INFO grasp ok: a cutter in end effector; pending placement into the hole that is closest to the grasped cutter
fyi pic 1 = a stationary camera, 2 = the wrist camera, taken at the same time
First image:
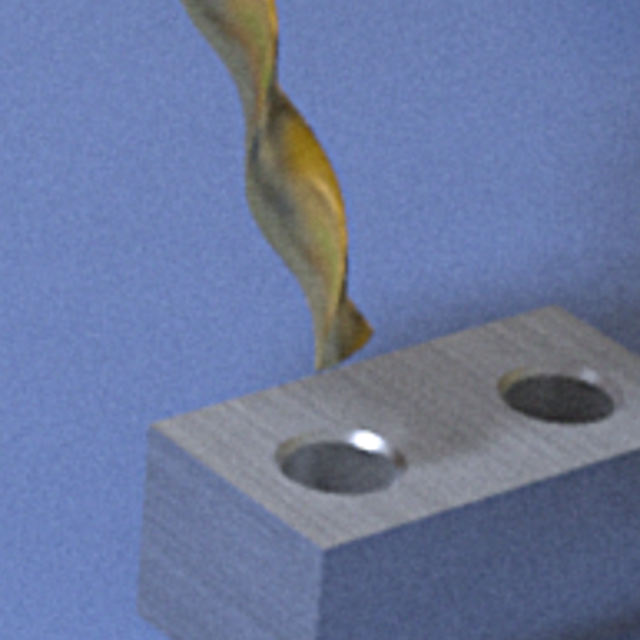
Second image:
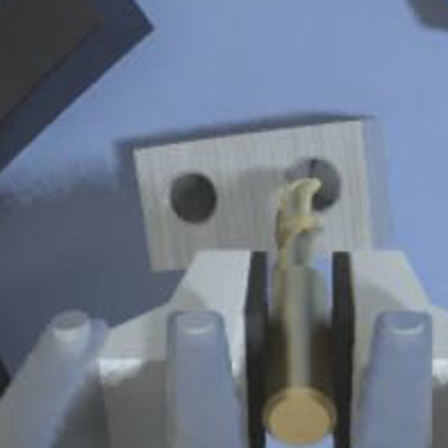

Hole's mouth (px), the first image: (340, 461)
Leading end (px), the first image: (344, 349)
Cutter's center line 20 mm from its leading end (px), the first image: (286, 172)
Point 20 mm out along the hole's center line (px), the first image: (356, 288)
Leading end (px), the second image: (299, 190)
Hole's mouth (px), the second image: (312, 185)
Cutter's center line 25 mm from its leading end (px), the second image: (299, 240)
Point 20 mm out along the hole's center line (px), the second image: (285, 195)
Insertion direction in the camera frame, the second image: [0.30, -0.30, 0.91]
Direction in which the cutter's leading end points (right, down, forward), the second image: [0.01, -0.54, 0.84]
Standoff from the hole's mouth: 13.5 mm
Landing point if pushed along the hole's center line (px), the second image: (317, 184)
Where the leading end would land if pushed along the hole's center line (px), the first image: (334, 465)
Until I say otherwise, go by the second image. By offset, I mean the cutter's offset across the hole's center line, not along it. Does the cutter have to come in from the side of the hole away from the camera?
No
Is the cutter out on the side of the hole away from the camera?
No
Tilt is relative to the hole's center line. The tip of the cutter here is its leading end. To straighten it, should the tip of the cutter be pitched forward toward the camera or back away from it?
The tip should be pitched forward toward the camera.
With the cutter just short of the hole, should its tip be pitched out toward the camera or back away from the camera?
Out toward the camera
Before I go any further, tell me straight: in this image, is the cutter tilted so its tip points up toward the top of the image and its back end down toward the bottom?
Yes
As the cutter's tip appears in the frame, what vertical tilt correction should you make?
Tip tilted down
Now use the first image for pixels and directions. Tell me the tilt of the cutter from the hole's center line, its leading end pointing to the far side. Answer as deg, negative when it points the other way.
-4
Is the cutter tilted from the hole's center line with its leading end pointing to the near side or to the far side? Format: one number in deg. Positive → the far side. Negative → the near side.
-4
